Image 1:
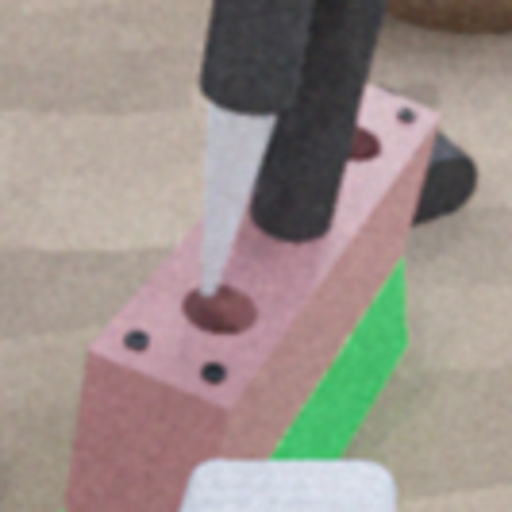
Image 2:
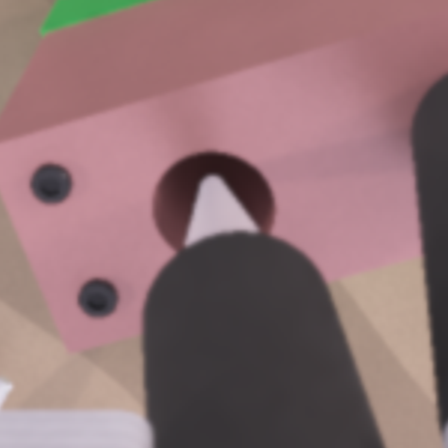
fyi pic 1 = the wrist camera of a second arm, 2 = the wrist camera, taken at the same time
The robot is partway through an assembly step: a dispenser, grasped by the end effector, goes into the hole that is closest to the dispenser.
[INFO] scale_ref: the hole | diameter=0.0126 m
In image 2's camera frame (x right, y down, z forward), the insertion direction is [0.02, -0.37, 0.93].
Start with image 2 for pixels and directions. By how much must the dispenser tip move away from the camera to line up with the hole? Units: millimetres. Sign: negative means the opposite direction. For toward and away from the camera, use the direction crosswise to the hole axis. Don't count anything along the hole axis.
3

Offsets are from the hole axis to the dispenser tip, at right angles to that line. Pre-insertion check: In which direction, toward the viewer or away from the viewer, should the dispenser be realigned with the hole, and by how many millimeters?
Away from the viewer, 3 mm

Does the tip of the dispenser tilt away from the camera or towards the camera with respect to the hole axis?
away

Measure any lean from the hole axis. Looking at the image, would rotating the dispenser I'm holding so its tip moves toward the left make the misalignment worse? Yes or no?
Yes

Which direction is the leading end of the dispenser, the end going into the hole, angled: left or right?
left
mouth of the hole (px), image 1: (219, 309)
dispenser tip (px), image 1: (207, 291)
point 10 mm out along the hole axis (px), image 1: (229, 263)
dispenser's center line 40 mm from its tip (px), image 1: (249, 72)
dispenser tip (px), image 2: (212, 186)
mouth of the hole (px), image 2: (213, 208)
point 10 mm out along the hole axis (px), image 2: (205, 251)
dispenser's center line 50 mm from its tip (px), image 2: (252, 392)
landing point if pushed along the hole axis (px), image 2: (213, 180)
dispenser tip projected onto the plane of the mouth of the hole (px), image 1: (206, 299)
